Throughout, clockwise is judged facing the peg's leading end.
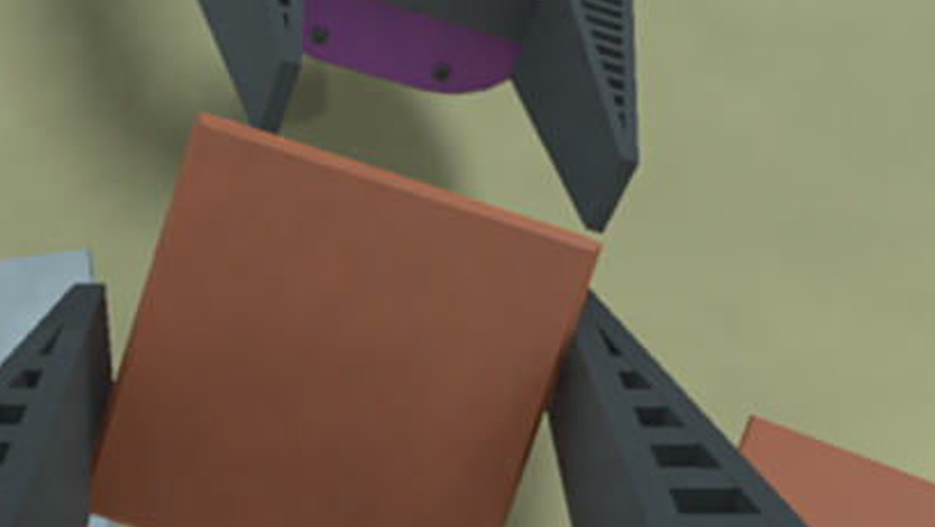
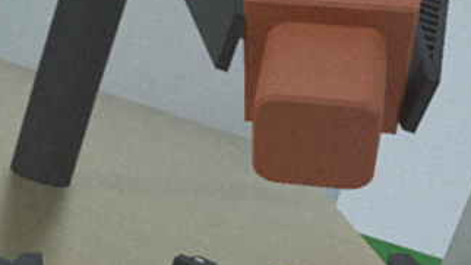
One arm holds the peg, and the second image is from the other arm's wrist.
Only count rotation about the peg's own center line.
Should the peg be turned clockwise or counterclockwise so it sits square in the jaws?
Clockwise
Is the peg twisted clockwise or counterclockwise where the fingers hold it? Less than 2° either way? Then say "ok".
Counterclockwise
